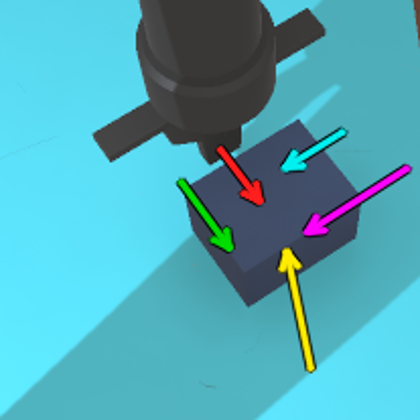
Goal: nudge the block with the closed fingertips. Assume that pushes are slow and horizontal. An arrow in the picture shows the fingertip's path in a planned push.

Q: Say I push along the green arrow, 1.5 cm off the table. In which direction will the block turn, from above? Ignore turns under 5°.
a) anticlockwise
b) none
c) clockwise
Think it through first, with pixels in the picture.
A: The push goes from [181, 182] to [229, 247].
In the picture, it goes mostly down.
The center of mass is at [272, 214]. Projected to the push's height, it's at [273, 221].
The push's line passes left of the center of mass.
Pushing down, left of the center of mass, turns it counterclockwise.
Answer: a
